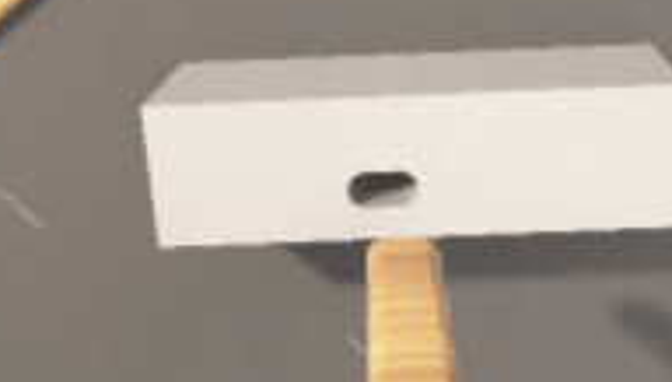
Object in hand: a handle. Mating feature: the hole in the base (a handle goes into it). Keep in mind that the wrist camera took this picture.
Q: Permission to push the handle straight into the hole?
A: No. Swing the handle's tail end 2° left, pivoting on its leading end. Shift the handle 3.9 mm left and 2.2 mm to the near side. Then push it straight in.
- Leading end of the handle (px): [402, 244]
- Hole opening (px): [383, 189]
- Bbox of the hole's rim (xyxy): [347, 170, 418, 208]
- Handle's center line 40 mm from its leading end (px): [412, 358]
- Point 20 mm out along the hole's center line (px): [379, 225]
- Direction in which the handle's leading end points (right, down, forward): [-0.05, -0.40, 0.91]
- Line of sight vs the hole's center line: 17°
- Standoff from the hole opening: 22.4 mm
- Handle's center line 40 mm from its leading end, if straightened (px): [399, 348]
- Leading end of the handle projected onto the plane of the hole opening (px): [403, 202]
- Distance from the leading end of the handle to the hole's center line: 4.5 mm
